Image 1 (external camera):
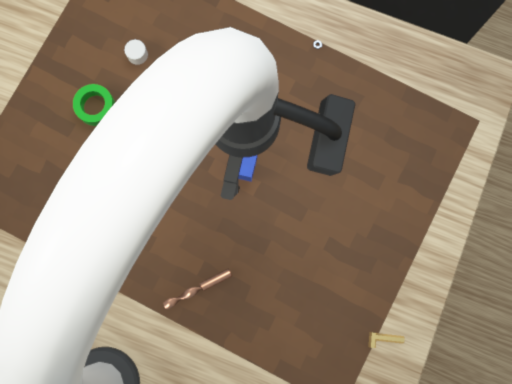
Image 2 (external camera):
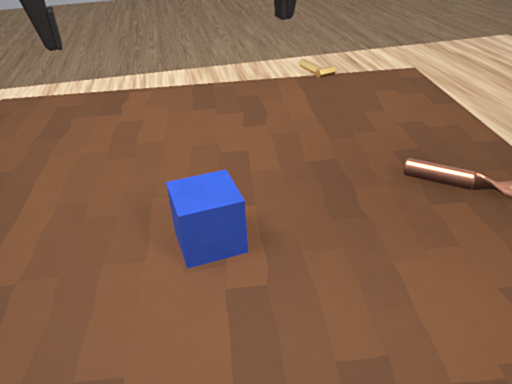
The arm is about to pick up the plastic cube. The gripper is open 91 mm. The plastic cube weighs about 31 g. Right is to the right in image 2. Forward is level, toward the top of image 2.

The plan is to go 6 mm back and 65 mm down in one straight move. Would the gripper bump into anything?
No.
